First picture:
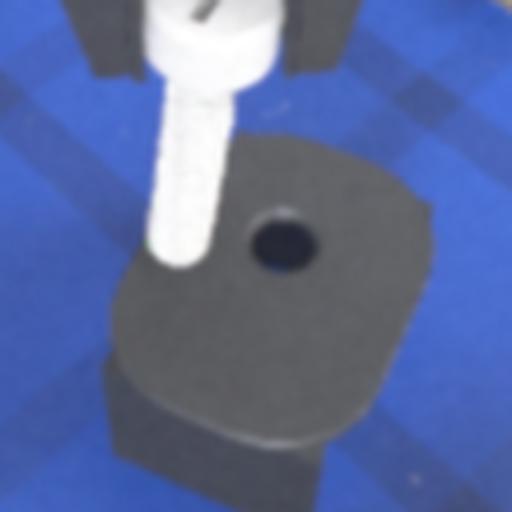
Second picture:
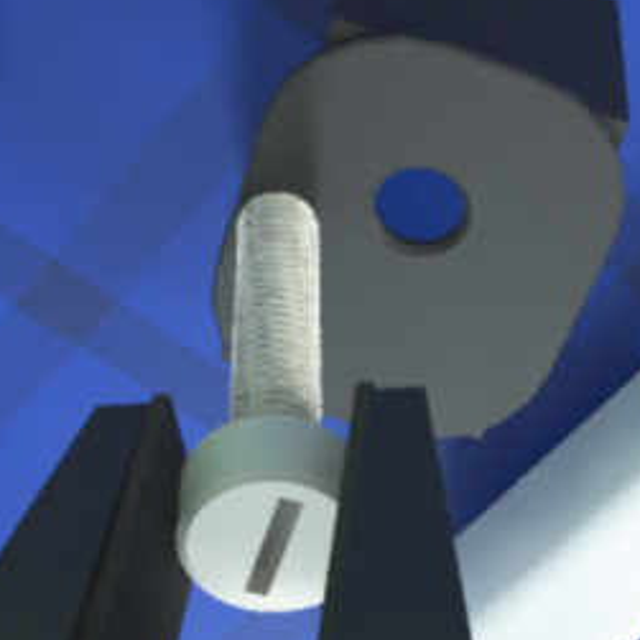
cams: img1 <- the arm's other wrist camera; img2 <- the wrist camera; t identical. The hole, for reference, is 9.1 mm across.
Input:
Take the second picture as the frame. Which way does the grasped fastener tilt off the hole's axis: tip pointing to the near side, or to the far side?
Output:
far side
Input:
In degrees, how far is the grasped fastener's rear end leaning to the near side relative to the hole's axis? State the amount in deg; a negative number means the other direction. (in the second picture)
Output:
+1.8
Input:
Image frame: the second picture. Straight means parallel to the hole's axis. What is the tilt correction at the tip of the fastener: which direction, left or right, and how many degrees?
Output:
Right, 5.3°
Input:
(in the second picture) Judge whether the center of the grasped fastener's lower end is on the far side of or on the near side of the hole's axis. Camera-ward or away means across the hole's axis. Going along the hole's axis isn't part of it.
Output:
far side
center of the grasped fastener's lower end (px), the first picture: (178, 240)
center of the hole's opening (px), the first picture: (283, 241)
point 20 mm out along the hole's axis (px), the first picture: (290, 156)
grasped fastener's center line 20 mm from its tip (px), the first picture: (191, 154)
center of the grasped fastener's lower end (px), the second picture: (278, 224)
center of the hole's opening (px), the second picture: (418, 211)
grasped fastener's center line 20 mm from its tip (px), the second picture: (276, 335)
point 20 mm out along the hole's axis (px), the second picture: (409, 325)
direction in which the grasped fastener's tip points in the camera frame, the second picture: [-0.11, -0.65, 0.75]
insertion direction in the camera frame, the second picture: [-0.01, -0.67, 0.75]
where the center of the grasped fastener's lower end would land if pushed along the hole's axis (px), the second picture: (278, 221)
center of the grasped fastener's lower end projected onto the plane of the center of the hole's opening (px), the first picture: (178, 242)
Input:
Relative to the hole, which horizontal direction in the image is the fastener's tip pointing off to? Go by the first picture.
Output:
Left
